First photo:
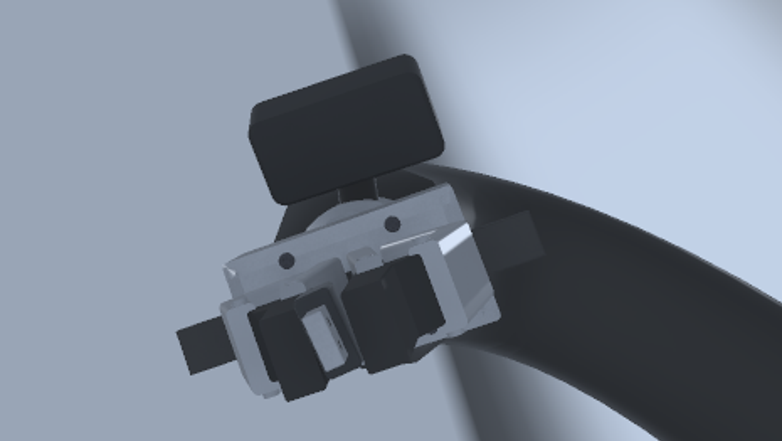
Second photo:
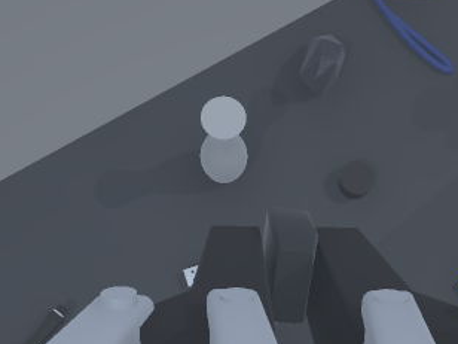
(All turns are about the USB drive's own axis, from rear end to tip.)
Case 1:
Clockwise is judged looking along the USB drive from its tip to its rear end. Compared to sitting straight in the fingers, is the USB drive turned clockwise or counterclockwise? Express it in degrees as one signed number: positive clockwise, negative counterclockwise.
-6

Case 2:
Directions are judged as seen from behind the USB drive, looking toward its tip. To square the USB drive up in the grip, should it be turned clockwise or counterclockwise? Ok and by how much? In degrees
6° counterclockwise
